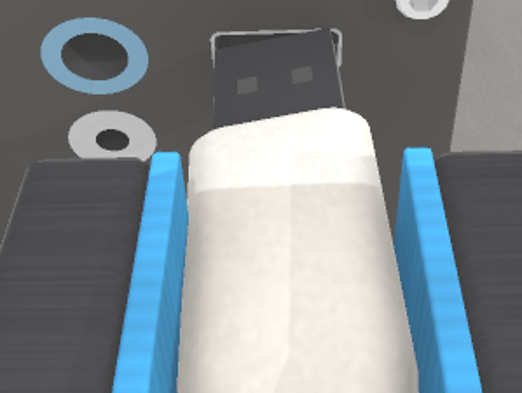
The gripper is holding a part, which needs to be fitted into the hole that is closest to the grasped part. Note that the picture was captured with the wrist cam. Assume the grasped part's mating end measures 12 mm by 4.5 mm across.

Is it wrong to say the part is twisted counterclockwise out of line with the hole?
No
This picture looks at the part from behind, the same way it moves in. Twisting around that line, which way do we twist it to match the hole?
Clockwise.
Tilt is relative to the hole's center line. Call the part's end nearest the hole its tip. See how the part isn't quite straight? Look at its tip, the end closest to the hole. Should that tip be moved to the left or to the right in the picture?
Right
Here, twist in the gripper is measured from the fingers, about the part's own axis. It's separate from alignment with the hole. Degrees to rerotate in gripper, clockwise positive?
+10°
